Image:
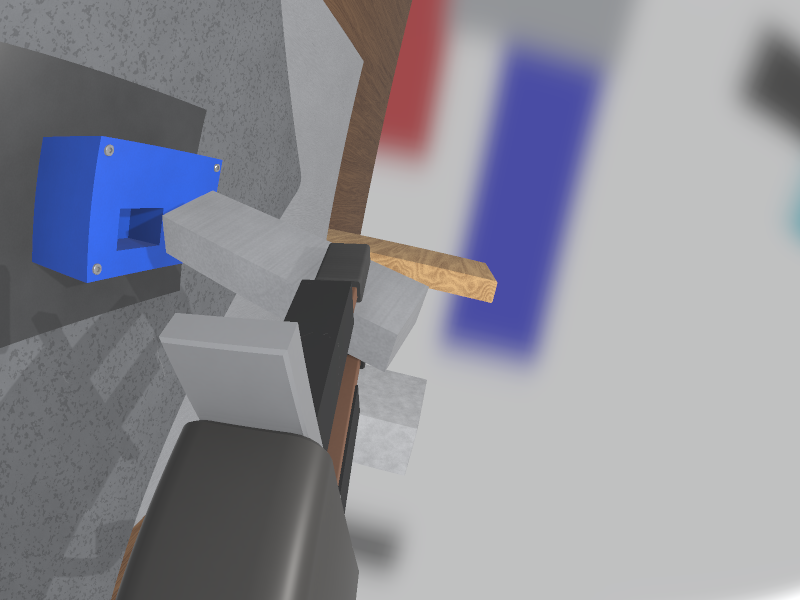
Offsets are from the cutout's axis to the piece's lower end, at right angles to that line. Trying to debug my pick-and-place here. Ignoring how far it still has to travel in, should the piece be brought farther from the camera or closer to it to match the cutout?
Closer
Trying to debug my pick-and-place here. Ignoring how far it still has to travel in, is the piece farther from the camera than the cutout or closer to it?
Farther
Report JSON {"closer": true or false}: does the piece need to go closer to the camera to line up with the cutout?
{"closer": true}
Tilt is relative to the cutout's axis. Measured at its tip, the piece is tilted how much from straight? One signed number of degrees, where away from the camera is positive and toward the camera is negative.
+5°
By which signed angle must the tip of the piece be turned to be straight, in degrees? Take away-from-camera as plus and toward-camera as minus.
-5°
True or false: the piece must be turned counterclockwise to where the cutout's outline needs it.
False
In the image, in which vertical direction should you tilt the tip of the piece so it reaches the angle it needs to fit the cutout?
Down
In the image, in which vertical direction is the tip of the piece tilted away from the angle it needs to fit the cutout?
Up
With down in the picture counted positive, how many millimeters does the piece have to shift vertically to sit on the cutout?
8 mm
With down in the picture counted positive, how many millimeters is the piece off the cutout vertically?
-8 mm
